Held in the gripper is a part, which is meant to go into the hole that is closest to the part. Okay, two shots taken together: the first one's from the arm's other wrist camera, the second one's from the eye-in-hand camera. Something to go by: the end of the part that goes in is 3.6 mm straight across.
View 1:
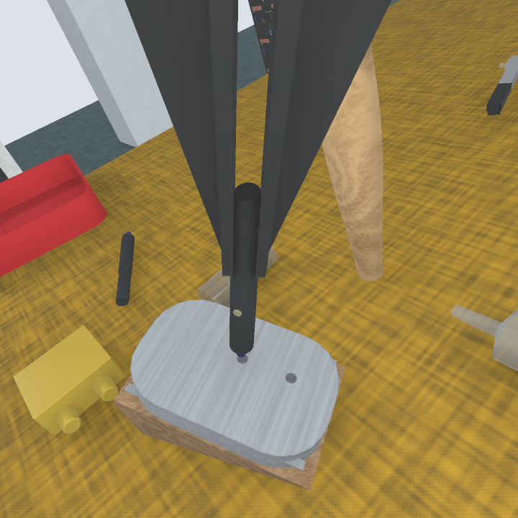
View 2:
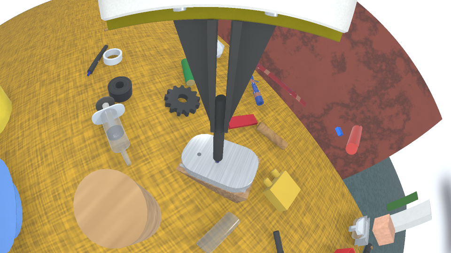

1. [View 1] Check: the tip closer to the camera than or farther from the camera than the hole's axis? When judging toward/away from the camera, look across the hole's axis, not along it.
farther
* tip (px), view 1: [241, 353]
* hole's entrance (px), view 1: [242, 358]
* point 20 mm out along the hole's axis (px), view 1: [244, 329]
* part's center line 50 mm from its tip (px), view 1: [244, 263]
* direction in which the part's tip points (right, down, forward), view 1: [-0.05, 0.68, 0.74]
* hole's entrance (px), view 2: [217, 161]
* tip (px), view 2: [217, 161]
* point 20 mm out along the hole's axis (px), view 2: [217, 150]
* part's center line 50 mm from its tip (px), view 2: [219, 126]
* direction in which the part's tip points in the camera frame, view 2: [-0.06, 0.66, 0.75]
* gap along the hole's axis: 2.5 mm
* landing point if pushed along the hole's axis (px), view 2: [217, 162]
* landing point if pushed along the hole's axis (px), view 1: [241, 356]
